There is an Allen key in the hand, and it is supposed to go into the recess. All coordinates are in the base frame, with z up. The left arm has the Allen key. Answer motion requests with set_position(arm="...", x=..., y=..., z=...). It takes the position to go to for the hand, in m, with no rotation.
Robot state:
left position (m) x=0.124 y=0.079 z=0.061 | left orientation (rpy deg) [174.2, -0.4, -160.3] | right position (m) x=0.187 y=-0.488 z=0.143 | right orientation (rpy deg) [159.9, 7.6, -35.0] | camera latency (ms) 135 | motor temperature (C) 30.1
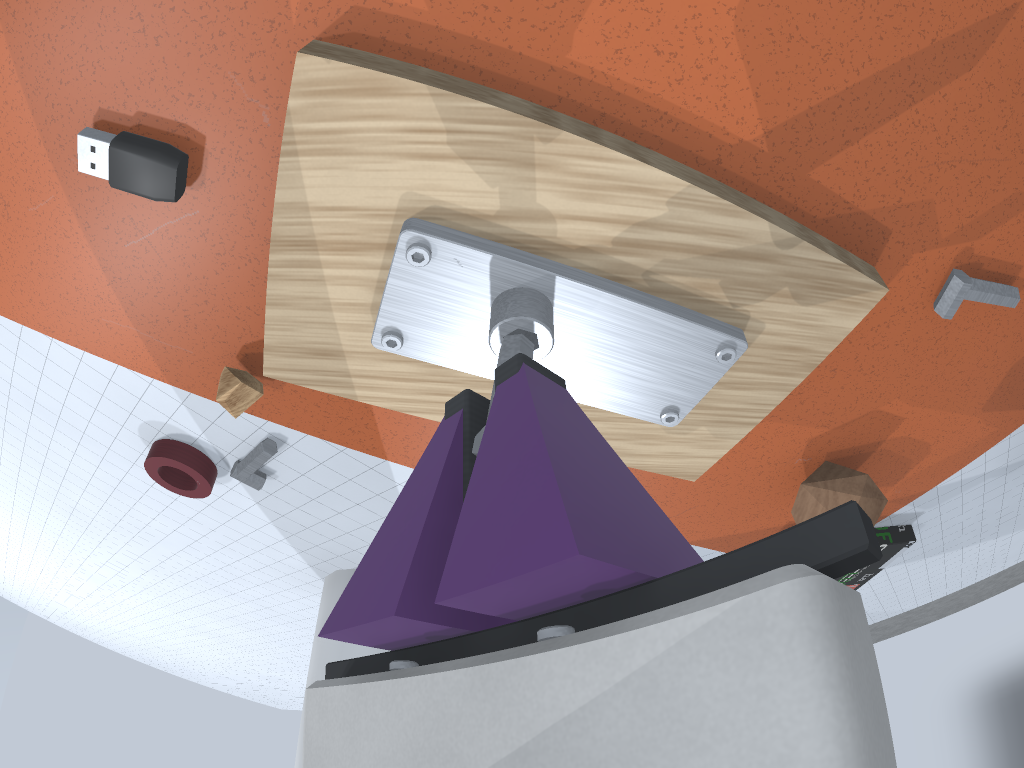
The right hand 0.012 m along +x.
set_position(arm="right", x=0.199, y=-0.488, z=0.143)

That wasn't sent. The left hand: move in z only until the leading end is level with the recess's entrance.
set_position(arm="left", x=0.124, y=0.079, z=0.060)
